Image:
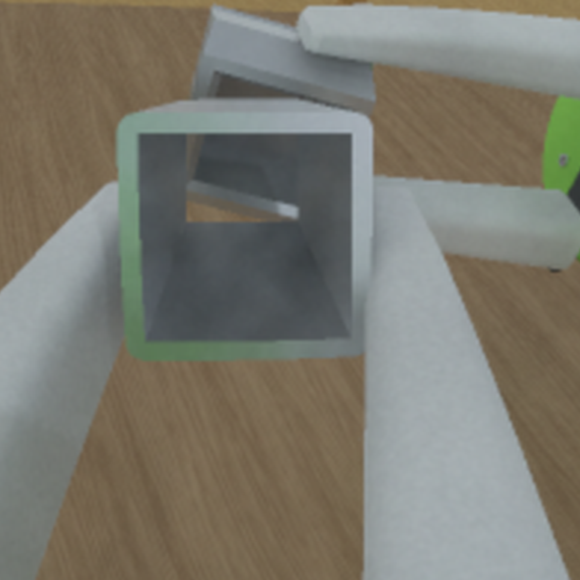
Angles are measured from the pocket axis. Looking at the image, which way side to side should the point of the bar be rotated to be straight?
Right
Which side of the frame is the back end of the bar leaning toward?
Right
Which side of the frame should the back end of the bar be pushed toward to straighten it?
Left
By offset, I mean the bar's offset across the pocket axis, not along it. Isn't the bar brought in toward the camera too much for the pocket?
Yes
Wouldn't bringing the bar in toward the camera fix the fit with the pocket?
No
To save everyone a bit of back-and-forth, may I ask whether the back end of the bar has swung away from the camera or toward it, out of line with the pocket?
Toward
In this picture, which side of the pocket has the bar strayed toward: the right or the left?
It has strayed toward the left.
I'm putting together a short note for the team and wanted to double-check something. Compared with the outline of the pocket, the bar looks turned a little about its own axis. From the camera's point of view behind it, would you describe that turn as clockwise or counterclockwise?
Counterclockwise
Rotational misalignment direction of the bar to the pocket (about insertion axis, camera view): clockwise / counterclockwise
counterclockwise
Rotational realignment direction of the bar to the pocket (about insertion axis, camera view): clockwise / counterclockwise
clockwise
